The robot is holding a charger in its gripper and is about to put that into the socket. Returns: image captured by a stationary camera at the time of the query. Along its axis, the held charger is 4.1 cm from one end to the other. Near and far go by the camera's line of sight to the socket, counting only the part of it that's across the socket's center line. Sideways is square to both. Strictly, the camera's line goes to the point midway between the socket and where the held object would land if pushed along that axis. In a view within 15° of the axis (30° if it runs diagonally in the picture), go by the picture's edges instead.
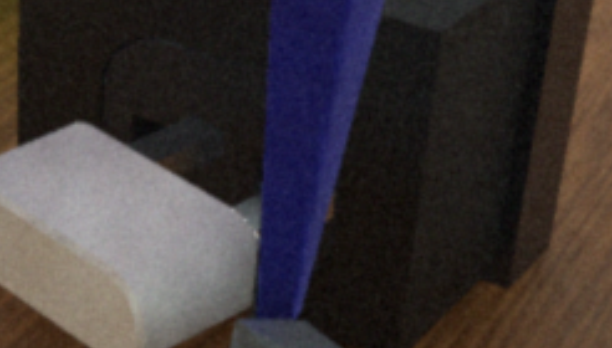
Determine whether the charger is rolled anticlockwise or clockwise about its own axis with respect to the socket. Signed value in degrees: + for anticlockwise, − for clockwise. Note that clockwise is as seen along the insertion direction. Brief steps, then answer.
Across its leading end, its midline runs from (263, 175) to (264, 151)
Matched to the socket, that would run from (263, 175) to (264, 151)
So it's rolled about 0°
Final answer: 0
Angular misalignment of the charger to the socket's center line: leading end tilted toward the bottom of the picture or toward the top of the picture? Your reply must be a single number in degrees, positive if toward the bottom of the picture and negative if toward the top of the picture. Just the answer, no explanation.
9
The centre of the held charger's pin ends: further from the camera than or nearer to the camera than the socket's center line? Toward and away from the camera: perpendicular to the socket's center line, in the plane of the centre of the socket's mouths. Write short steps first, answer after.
Leading end at (264, 163), socket at (215, 160)
Gap along the axis ≈ 8.7 mm
Pushed straight in, it lands at (294, 140)
Its miss has a component of 75.5 px nearer to the camera
Scale that way ≈ 5.3 px/mm
Offset = 75.5 / 5.3 = 14.2 mm
Final answer: nearer
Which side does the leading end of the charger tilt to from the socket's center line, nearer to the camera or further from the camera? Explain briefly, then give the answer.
Leading end at (264, 163)
30 mm back along its center line: (101, 239)
If it were straight, that would be at (146, 250)
The difference has a component of 36.4 px further from the camera
At about 5.47 px/mm, that's 36.4 / 5.47 = 6.7 mm
Its back end leans asin(6.7 / 30) = 13° that way, so its leading end points nearer to the camera
Final answer: nearer
